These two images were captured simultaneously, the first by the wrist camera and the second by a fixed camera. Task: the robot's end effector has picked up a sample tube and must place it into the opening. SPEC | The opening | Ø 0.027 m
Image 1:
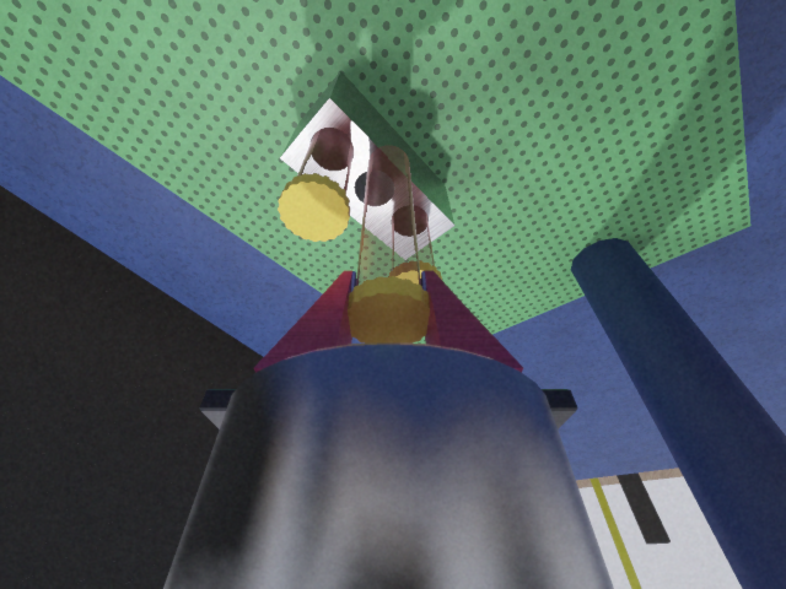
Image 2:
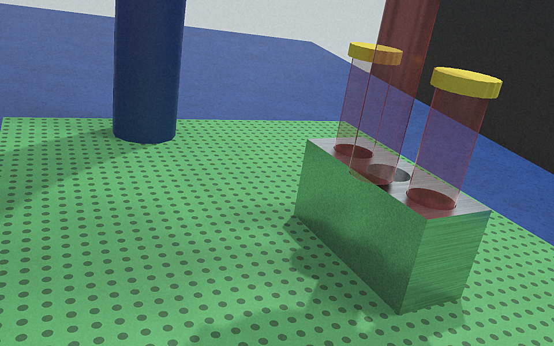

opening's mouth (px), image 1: (374, 189)
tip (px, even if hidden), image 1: (388, 165)
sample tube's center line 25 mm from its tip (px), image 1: (388, 185)
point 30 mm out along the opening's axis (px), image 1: (372, 214)
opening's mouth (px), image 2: (388, 172)
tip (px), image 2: (370, 176)
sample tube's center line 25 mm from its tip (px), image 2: (380, 135)
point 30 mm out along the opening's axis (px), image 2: (400, 125)
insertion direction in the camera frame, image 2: [-0.15, 0.92, 0.38]
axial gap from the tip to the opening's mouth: 1.2 mm
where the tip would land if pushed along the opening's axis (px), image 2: (370, 178)
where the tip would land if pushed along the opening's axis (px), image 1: (388, 164)
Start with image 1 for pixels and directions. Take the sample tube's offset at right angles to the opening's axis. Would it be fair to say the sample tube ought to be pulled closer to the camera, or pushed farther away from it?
pushed
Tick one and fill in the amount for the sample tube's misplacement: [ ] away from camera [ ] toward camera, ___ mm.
Toward camera, 17.4 mm
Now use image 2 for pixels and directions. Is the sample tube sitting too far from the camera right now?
No
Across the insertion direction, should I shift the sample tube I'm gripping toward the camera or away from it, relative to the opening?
I should shift it away from the camera.
